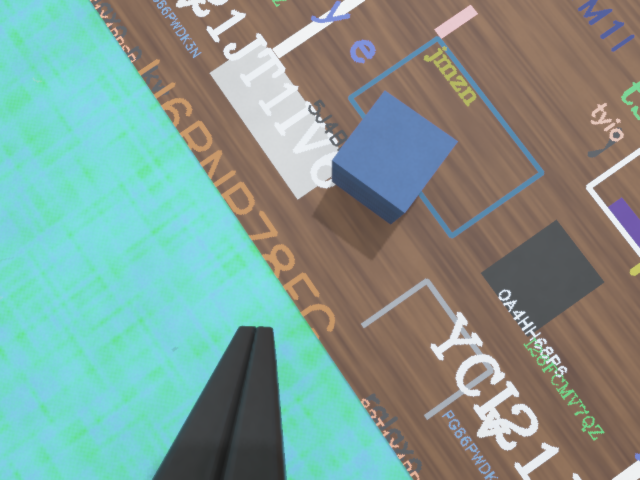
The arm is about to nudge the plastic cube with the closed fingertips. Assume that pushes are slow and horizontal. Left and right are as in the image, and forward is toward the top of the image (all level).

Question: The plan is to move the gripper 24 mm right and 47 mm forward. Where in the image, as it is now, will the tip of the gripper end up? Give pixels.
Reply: (343, 173)

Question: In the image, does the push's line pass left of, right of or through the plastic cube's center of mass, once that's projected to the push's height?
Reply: Left of it

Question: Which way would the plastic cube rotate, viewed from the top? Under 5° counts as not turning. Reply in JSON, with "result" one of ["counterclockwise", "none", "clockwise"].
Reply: {"result": "clockwise"}
